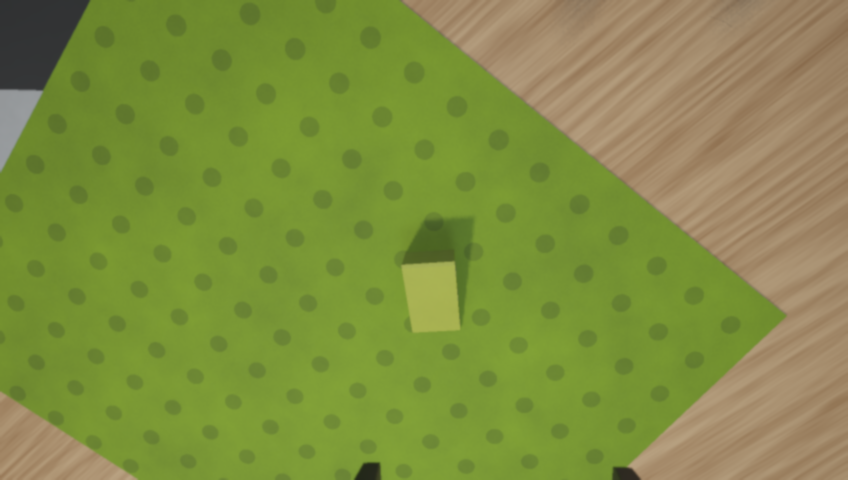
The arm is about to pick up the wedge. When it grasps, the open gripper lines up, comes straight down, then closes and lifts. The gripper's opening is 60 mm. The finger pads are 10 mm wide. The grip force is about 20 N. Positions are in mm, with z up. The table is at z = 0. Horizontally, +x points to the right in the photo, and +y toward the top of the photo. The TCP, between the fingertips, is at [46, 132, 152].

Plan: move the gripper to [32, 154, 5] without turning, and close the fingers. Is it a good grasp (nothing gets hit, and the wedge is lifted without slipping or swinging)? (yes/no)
no

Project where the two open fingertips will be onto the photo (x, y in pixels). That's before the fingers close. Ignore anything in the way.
[391, 246] and [506, 245]

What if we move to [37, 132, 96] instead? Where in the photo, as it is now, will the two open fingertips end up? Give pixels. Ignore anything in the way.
[378, 369] and [542, 371]

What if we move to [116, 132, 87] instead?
[588, 362] and [752, 363]

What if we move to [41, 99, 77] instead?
[393, 419] and [538, 421]

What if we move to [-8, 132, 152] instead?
[183, 467] and [403, 471]
